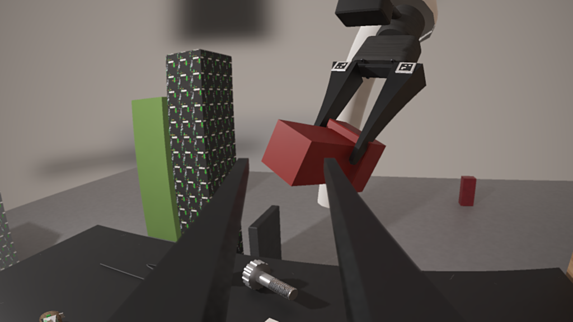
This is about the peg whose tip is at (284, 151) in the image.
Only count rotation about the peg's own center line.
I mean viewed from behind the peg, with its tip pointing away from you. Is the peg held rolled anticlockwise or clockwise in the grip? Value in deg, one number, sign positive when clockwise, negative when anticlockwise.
-19.9
